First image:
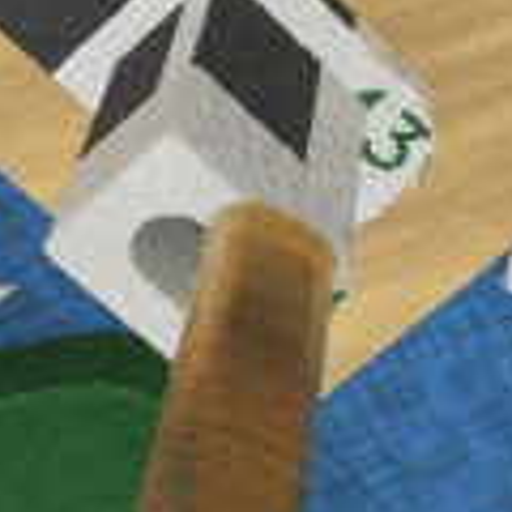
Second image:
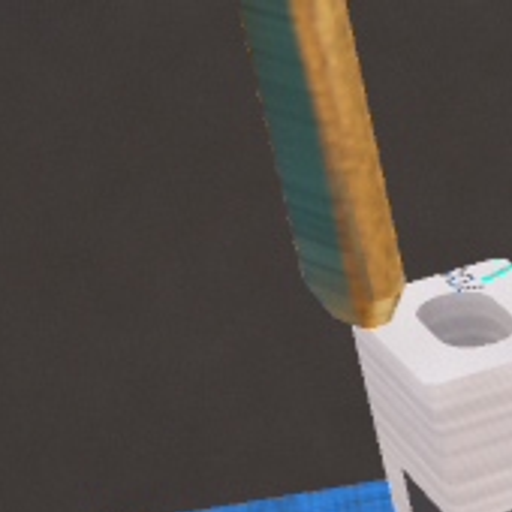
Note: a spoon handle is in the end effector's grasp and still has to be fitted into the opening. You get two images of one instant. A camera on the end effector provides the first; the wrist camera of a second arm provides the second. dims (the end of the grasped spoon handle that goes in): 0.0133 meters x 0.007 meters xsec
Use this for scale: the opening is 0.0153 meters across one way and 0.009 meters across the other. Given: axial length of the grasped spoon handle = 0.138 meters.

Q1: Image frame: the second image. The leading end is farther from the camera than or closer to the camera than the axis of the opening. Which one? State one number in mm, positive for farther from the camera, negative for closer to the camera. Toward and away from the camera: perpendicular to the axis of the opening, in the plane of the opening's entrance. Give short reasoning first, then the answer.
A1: The second image: leading end at (361, 315), opening at (466, 318)
The first image: leading end at (275, 227), opening at (196, 272)
Let g be the gap along the axis, d the offset away from the second image's camera, and s the offset to the right in the second image
s ≈ -11.1 mm
In the second image it looks 2.1 mm out along the axis: 0.91 g + 0.42 d + 0.01 s = 2.1
In the first image it looks 6.5 mm across the axis (right is positive): 0.67 d - 0.74 s = 6.5
Solving: g = 3.6 mm, d = -2.6 mm
=> -2.6
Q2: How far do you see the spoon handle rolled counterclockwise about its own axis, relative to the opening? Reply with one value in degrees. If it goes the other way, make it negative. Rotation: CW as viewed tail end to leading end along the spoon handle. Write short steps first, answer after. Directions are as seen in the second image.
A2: Across its leading end, its midline runs from (346, 322) to (376, 308)
Matched to the opening, that would run from (343, 320) to (380, 310)
So it's rolled about 19° counterclockwise
=> 19
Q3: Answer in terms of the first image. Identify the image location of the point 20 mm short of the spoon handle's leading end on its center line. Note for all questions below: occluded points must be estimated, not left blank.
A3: (255, 334)
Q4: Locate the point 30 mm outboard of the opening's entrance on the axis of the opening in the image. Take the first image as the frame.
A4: (155, 442)
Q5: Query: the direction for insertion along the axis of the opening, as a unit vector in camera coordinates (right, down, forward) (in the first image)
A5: [0.00, -0.48, 0.88]
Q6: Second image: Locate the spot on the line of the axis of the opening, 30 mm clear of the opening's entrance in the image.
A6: (413, 52)
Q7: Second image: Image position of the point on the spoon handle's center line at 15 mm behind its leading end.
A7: (331, 183)
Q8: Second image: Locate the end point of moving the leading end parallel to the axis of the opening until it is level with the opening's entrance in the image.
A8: (368, 345)
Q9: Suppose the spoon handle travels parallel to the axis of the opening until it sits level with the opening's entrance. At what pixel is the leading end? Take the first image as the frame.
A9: (278, 210)
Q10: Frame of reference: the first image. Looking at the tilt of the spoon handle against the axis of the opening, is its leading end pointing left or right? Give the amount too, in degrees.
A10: 0 deg
